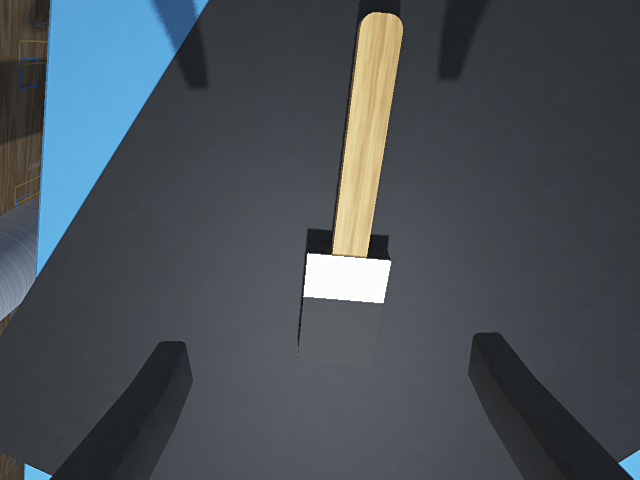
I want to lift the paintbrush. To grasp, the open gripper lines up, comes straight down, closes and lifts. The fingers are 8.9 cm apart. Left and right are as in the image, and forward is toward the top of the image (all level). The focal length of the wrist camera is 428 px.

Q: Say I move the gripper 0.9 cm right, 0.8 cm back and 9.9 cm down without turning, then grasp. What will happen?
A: It's held firmly, and lifts cleanly.
